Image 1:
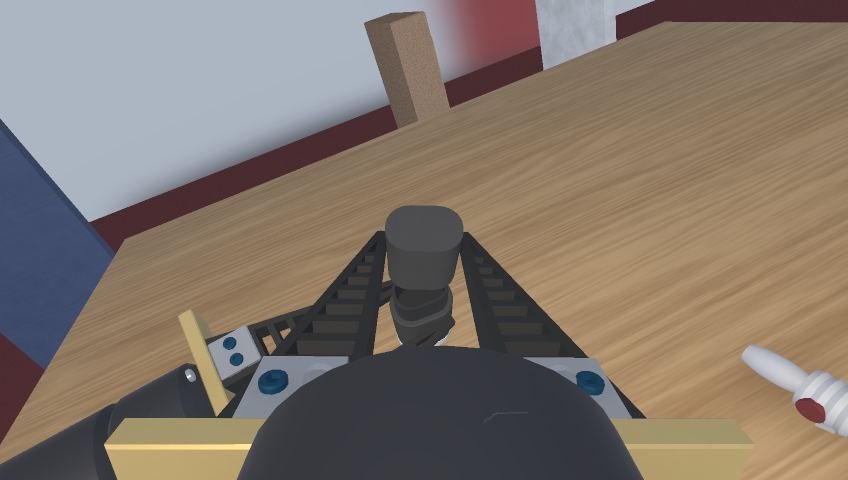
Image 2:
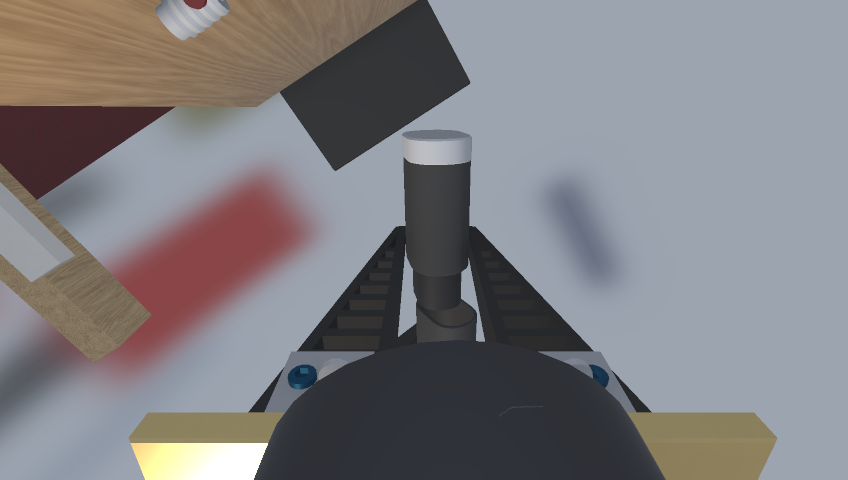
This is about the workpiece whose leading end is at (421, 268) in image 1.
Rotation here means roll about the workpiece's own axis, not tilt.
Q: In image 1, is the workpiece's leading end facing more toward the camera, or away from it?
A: away
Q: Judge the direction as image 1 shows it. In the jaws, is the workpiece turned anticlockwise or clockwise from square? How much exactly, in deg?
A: 0.0°
